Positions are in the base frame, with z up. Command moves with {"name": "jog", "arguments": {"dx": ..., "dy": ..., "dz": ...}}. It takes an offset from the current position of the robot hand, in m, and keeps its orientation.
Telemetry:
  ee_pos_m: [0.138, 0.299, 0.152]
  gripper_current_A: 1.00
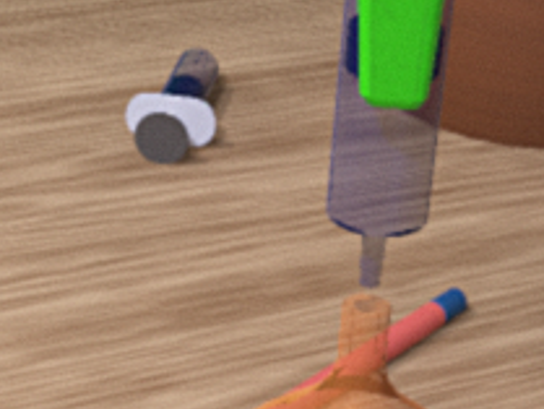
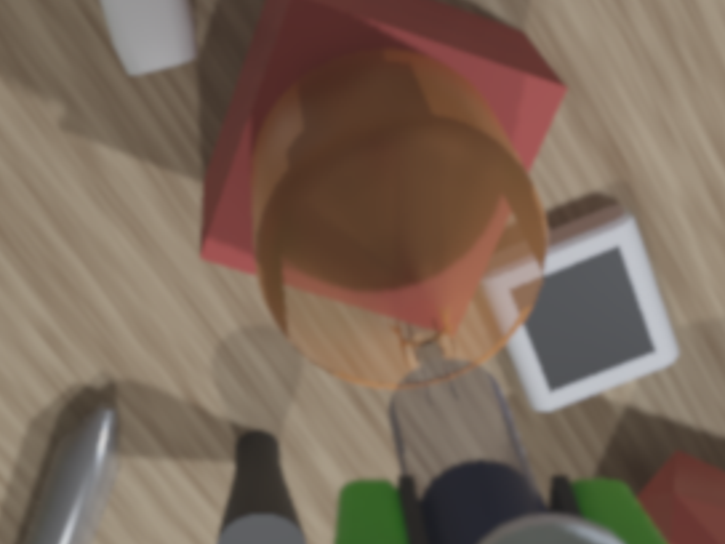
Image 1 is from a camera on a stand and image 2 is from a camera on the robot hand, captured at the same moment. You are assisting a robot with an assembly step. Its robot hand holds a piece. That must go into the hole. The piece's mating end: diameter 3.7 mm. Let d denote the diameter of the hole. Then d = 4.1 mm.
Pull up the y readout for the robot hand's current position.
0.299 m
